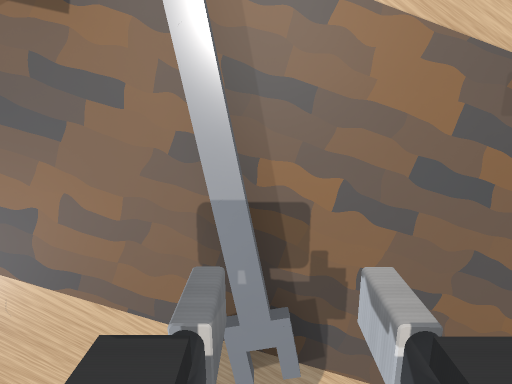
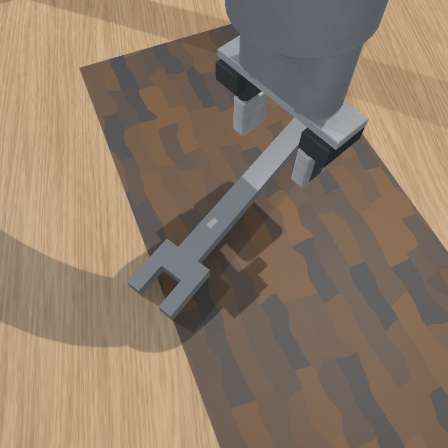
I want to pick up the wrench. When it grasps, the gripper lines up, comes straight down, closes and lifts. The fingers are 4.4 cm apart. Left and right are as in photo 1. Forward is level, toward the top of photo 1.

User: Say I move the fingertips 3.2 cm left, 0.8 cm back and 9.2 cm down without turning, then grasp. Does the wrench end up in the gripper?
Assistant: Yes.
